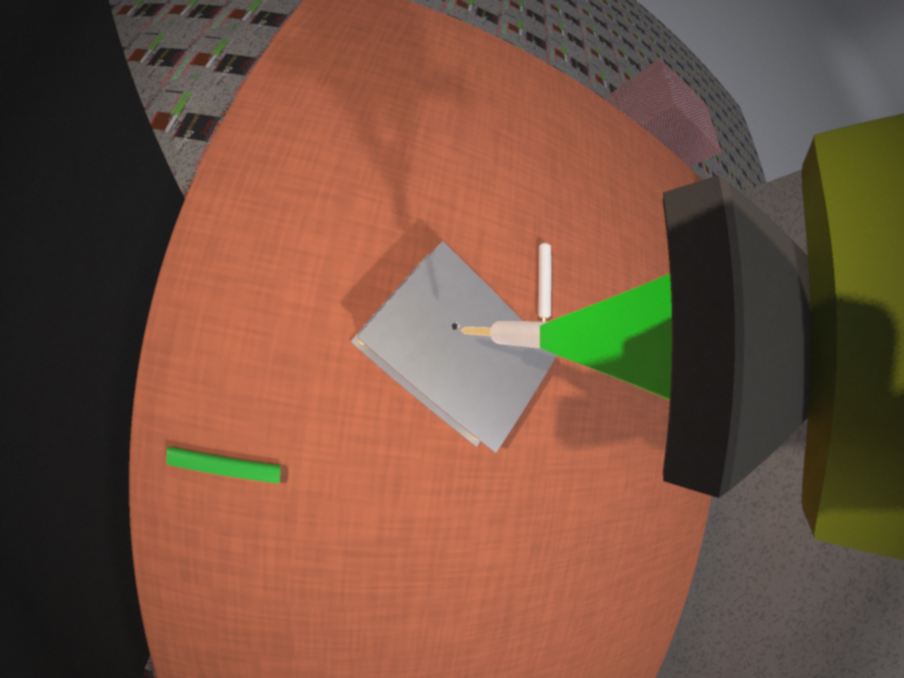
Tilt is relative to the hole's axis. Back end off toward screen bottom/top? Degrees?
Toward screen bottom, 9°

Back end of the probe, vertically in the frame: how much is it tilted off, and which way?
9°, down

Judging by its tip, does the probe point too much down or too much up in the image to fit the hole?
up

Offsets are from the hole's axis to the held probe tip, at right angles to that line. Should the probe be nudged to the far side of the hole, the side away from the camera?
Yes

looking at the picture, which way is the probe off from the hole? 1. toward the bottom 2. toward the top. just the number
1

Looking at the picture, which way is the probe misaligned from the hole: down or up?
Down

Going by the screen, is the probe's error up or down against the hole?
The error is down on the screen.
